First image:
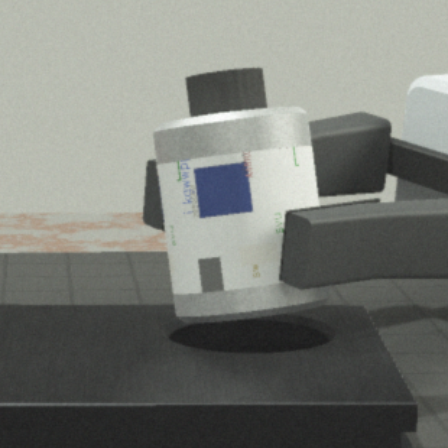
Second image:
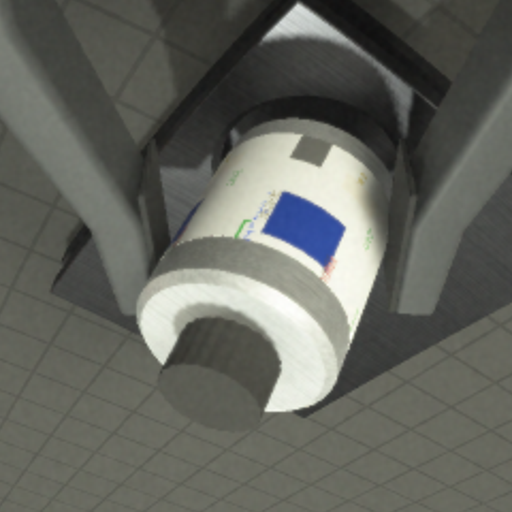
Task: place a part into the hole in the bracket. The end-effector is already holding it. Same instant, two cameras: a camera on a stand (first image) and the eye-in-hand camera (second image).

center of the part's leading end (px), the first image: x=254, y=312
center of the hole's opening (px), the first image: x=249, y=331
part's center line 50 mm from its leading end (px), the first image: x=231, y=135
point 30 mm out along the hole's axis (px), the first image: x=250, y=226
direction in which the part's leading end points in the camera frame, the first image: [0.12, 0.99, 0.04]
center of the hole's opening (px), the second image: x=309, y=175
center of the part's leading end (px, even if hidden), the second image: x=312, y=187
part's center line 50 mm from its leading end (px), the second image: x=239, y=334
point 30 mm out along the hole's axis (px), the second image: x=298, y=257
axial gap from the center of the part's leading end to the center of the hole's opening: 5.5 mm
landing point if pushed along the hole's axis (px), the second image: x=314, y=174
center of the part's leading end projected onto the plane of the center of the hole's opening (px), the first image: x=253, y=331
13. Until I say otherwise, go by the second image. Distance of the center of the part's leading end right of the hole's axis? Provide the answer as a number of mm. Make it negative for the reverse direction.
1.2
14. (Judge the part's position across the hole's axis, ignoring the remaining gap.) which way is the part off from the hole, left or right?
right
